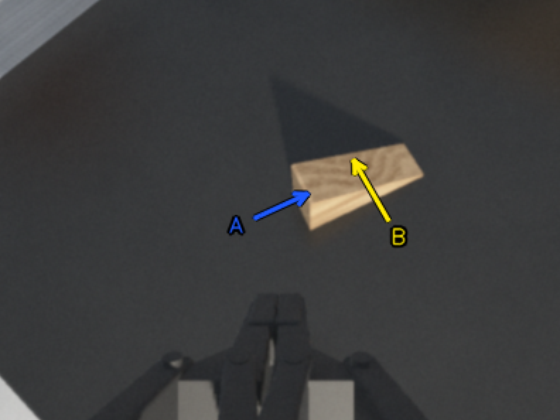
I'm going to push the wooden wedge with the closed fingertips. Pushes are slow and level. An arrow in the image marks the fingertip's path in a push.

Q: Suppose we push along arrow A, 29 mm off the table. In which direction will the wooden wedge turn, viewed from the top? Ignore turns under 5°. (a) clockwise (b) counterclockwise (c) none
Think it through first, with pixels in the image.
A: The push goes from (255, 217) to (307, 194).
In the image, it goes mostly right.
The center of mass is at (344, 184). Projected to the push's height, it's at (345, 176).
The push's line passes through the center of mass.
Pushing right, through the center of mass, slides it with almost no turn.
Answer: c
